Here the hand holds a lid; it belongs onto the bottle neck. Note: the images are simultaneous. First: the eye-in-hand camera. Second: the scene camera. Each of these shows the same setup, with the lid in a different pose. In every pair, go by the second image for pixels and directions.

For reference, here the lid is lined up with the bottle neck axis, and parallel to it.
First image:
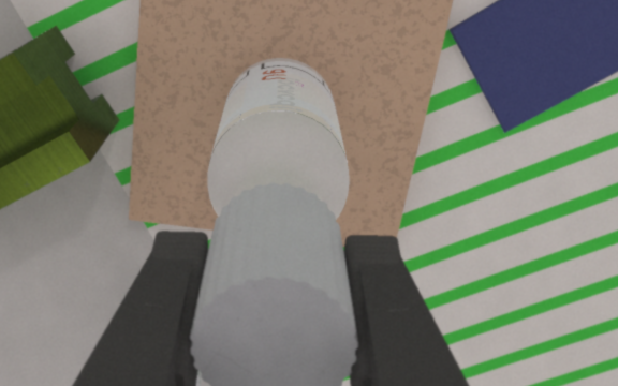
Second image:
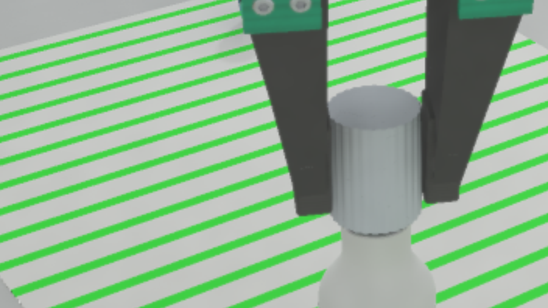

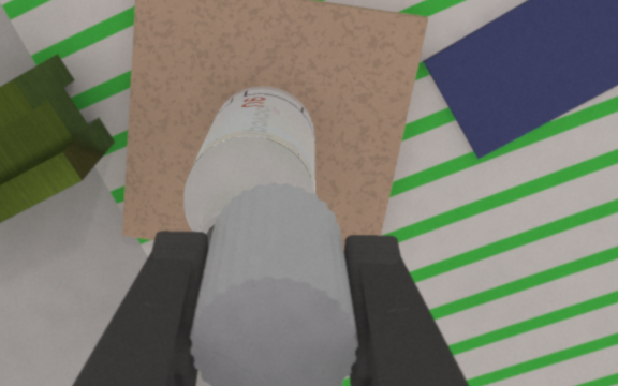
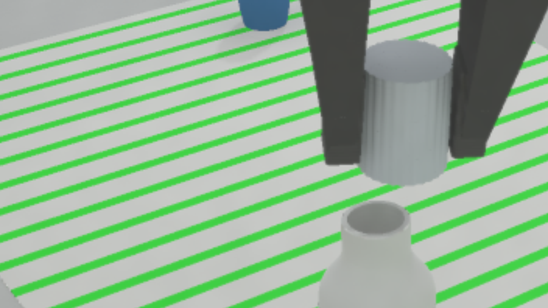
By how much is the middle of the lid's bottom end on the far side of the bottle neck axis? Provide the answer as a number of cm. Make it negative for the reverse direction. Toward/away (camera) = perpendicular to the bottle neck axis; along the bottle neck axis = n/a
0.95

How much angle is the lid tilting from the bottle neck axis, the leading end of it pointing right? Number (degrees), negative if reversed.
-2.5

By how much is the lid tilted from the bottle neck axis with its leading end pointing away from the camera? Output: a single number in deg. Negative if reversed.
1.5
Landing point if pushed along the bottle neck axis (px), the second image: [402, 198]

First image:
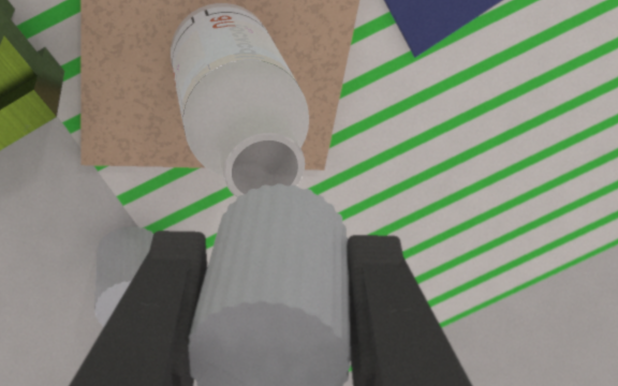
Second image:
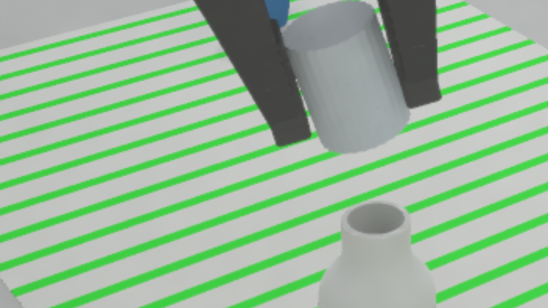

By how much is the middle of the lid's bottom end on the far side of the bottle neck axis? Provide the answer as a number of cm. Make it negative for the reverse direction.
0.13

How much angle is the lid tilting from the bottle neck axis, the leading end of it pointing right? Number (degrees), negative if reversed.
16.4

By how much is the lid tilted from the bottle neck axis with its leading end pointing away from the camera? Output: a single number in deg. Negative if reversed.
1.8
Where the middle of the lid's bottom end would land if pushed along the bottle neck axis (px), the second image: [367, 216]

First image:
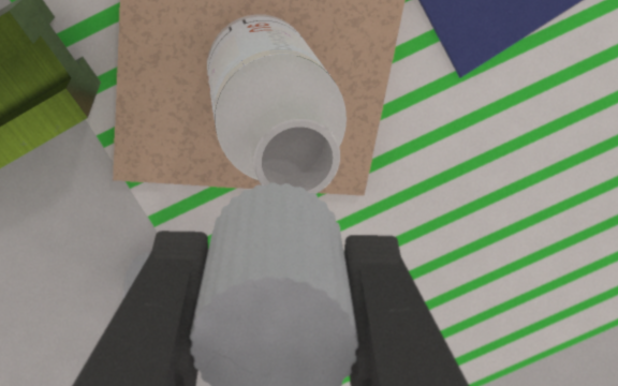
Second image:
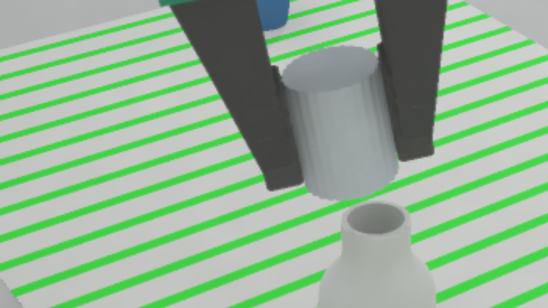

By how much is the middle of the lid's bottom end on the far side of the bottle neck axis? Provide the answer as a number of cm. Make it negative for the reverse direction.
-0.86

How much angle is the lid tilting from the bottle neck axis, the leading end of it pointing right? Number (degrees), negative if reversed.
8.7

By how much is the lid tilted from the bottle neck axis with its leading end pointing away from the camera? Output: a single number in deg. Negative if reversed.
0.1
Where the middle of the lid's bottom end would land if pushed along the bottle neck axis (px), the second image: [353, 237]

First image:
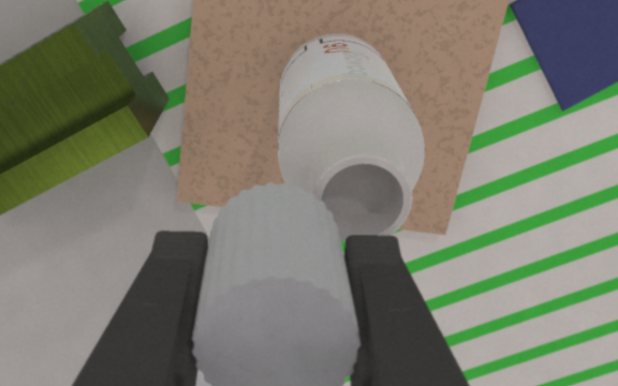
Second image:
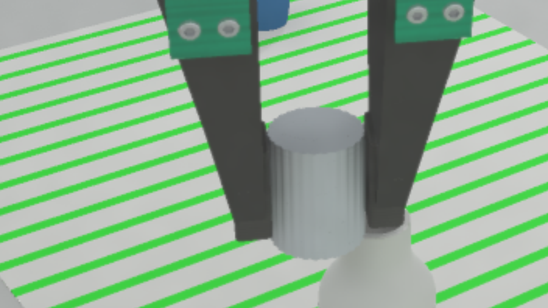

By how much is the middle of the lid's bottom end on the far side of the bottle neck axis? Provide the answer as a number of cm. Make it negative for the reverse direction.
-0.93

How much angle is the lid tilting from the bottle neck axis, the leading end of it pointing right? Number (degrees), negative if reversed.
-1.4

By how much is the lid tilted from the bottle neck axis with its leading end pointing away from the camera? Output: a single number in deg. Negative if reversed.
0.0
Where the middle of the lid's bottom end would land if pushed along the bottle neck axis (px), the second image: [317, 240]

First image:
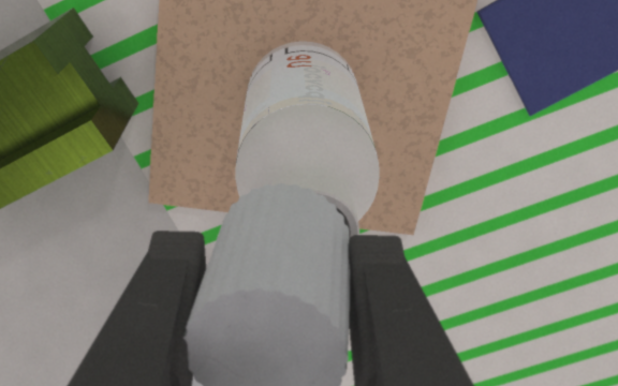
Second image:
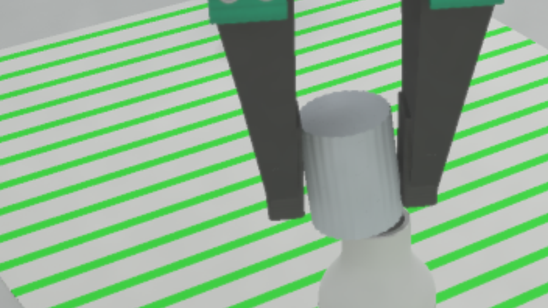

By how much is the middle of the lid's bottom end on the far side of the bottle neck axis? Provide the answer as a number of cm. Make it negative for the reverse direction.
-0.07

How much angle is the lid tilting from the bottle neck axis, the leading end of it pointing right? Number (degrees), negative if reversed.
5.4

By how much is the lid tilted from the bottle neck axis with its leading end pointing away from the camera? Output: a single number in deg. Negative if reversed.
0.5
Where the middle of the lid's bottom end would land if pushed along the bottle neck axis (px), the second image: [357, 220]
